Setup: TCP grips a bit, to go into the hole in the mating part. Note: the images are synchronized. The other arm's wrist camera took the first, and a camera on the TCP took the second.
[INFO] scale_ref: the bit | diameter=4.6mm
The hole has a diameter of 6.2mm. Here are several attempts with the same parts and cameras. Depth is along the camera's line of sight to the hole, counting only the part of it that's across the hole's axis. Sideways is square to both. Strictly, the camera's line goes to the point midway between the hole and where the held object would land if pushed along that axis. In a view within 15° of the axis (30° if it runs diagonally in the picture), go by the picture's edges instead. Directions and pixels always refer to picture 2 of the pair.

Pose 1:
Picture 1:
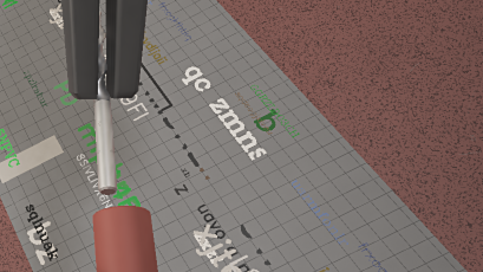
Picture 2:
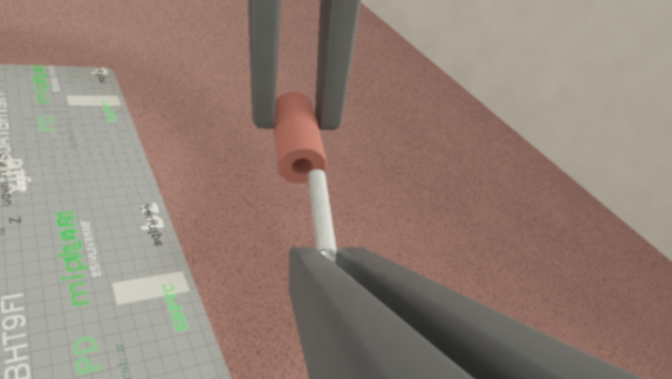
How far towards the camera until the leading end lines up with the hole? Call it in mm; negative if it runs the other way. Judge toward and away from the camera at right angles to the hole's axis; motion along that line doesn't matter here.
-1
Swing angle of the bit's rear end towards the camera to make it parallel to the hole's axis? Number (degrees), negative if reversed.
3
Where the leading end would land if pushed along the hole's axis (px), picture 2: x=313, y=162
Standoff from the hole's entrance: 5 mm

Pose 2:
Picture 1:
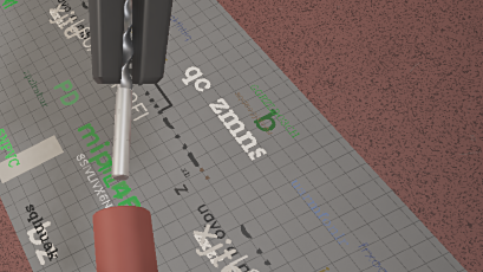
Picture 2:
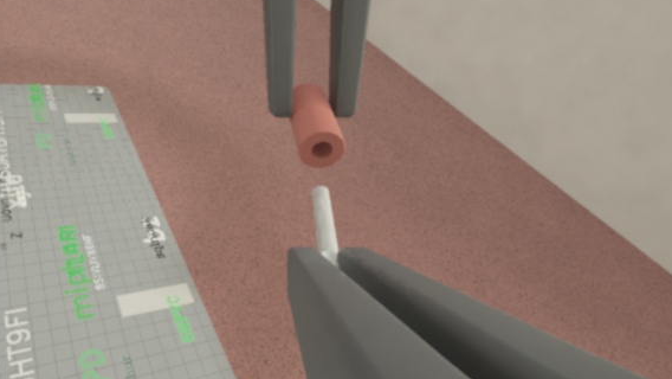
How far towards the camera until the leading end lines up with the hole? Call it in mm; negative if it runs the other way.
5
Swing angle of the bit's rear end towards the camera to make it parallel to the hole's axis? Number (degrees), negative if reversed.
-8
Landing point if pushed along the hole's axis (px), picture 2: x=312, y=166
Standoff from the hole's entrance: 12 mm

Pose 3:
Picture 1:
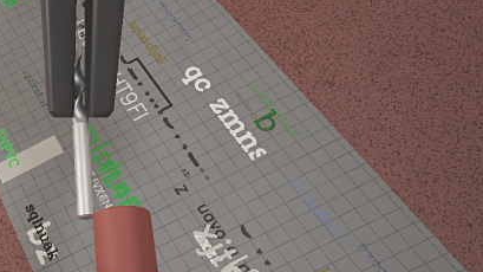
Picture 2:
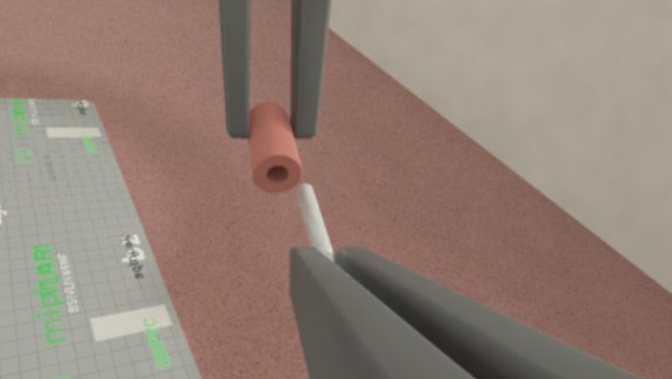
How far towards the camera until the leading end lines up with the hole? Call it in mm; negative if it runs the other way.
7
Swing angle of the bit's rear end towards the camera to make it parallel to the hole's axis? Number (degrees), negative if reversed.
-3
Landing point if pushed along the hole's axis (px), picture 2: x=303, y=188
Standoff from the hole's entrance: 0 mm

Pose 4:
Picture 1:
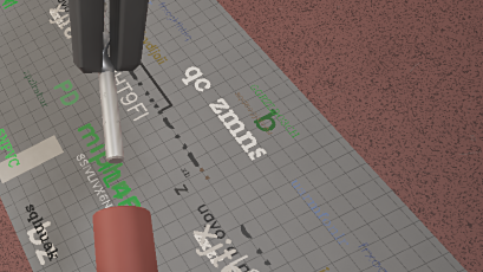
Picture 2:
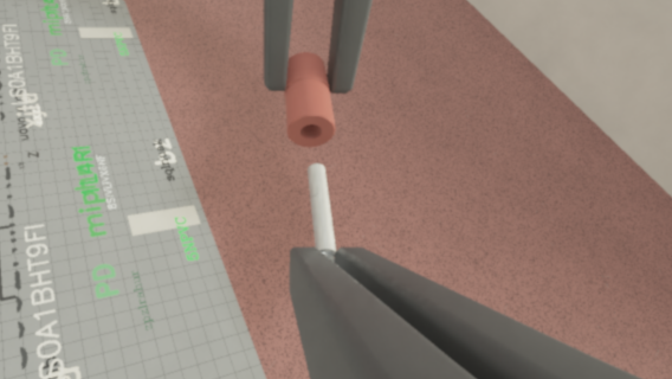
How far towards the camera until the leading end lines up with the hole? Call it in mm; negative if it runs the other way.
0
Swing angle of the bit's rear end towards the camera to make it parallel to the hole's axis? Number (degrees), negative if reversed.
0
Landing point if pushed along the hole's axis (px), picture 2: x=311, y=131
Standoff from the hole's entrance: 14 mm
